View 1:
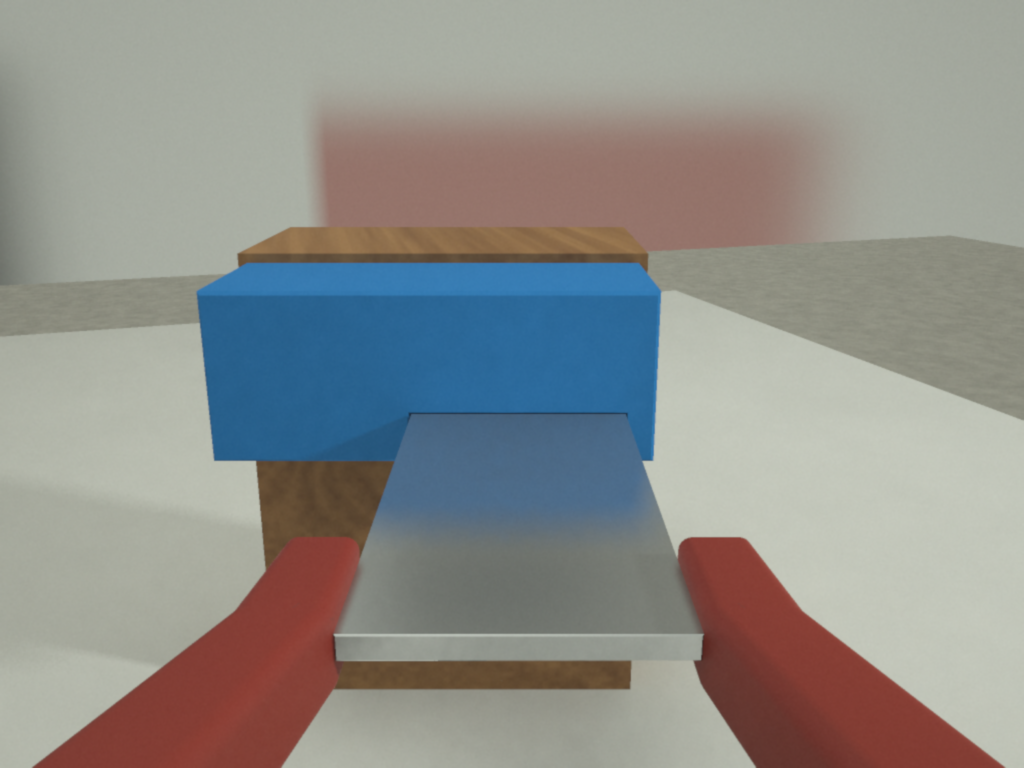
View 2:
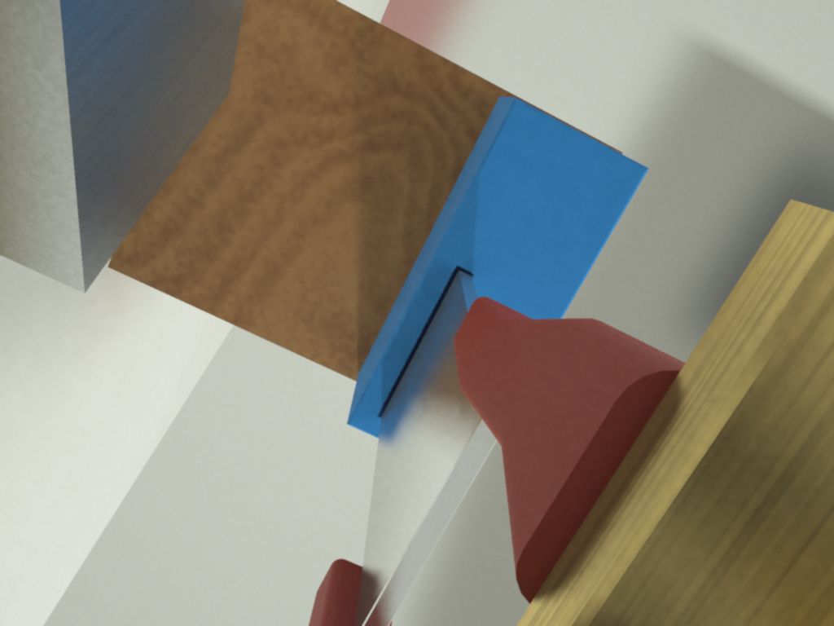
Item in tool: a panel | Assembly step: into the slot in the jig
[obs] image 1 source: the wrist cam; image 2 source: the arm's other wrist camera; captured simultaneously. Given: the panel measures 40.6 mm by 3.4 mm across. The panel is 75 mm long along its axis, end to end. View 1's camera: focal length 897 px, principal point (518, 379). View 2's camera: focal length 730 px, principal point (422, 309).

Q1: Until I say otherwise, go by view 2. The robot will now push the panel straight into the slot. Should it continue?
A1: Yes. It's lined up and straight, so guide it straight in.
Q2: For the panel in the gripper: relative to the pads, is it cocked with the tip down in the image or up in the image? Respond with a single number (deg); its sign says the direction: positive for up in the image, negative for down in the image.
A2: 0
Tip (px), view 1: (518, 422)
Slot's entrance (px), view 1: (517, 423)
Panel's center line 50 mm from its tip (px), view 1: (518, 543)
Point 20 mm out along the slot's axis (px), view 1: (517, 463)
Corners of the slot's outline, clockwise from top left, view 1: (408, 413), (627, 413), (626, 434), (409, 434)
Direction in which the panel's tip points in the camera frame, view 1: [0.00, -0.29, 0.96]
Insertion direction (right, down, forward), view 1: [0.00, -0.29, 0.96]
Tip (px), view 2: (425, 348)
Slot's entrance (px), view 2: (424, 347)
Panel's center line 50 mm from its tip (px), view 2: (426, 448)
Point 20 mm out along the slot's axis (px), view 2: (424, 379)
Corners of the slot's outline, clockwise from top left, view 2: (456, 265), (473, 274), (393, 423), (377, 416)
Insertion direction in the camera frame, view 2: [0.00, -0.29, 0.96]
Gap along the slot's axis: 0.2 mm
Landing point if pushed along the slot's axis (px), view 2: (425, 348)
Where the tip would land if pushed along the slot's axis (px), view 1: (518, 421)
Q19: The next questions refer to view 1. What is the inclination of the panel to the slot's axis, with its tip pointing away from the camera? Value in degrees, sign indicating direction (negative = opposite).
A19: 0
